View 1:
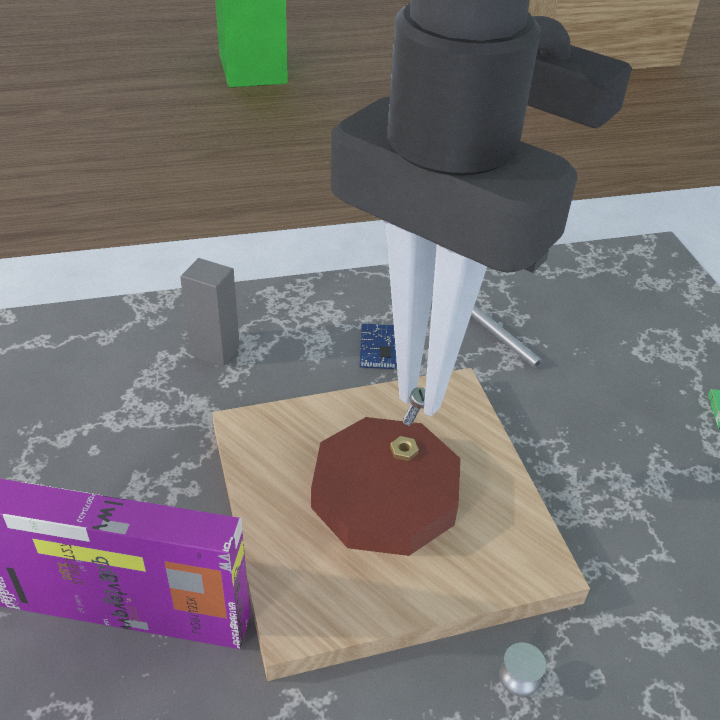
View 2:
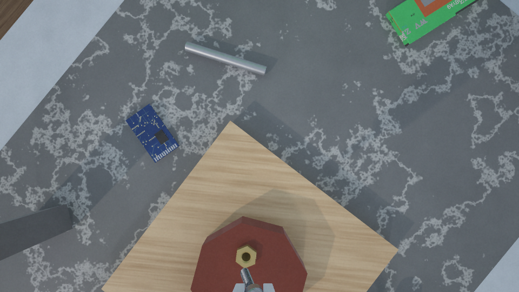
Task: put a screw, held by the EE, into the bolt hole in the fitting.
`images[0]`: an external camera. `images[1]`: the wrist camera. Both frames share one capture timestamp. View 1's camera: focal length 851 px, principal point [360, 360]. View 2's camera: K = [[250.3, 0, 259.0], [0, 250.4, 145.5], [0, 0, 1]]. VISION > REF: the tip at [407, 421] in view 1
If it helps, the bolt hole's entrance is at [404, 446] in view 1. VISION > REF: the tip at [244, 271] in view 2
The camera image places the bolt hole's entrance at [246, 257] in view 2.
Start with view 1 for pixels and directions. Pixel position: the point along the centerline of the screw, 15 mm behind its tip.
[415, 407]

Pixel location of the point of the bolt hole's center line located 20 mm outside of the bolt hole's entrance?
[407, 423]

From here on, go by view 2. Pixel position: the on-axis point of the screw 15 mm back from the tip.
[249, 285]

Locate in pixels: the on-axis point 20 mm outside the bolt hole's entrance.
[244, 270]

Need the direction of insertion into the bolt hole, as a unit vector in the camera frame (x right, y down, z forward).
[0.00, 0.00, 1.00]

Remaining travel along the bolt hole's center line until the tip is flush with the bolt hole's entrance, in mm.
21.6 mm

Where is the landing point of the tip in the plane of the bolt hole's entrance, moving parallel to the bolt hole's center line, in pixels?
[246, 257]

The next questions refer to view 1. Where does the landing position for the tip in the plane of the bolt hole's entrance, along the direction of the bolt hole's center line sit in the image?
[404, 446]

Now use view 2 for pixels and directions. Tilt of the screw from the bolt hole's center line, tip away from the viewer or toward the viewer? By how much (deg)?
1 deg toward

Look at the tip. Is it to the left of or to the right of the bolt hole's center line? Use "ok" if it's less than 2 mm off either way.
ok

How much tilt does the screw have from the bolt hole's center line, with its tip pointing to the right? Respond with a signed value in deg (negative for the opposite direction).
-16

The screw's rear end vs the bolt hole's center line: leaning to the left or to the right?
Right

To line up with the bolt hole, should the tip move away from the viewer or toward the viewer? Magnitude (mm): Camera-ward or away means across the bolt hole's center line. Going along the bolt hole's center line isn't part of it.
0.1 mm away

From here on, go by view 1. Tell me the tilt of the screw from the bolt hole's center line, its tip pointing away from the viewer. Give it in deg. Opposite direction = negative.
10
